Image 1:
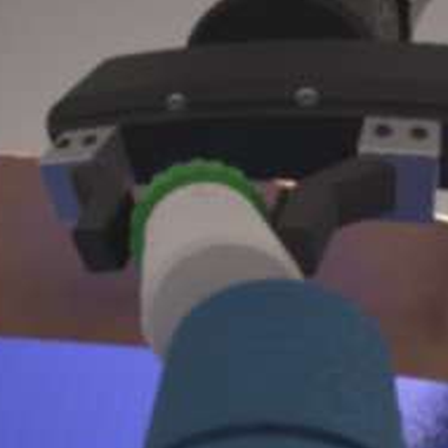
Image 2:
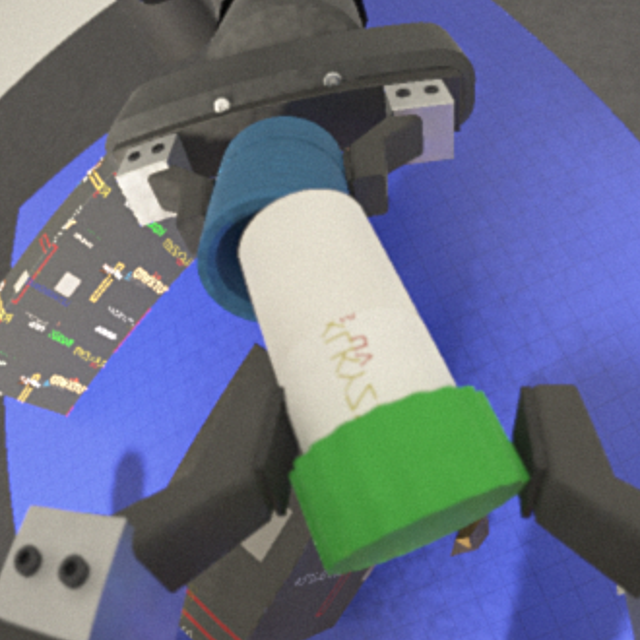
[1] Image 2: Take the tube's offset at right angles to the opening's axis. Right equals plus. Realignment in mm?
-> -5.0 mm
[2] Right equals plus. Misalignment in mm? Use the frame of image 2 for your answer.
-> 5.0 mm
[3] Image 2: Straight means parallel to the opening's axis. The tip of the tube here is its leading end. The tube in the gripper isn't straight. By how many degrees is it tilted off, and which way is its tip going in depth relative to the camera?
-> 8°, tip toward the camera
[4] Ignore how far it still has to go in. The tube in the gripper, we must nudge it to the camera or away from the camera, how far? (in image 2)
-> Away from the camera, 9.6 mm.
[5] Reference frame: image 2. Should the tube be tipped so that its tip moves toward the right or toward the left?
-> Its tip should move toward the right.
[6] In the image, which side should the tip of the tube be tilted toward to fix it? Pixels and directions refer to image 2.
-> Right
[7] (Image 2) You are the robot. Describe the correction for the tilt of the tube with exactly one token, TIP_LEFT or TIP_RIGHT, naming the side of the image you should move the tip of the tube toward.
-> TIP_RIGHT
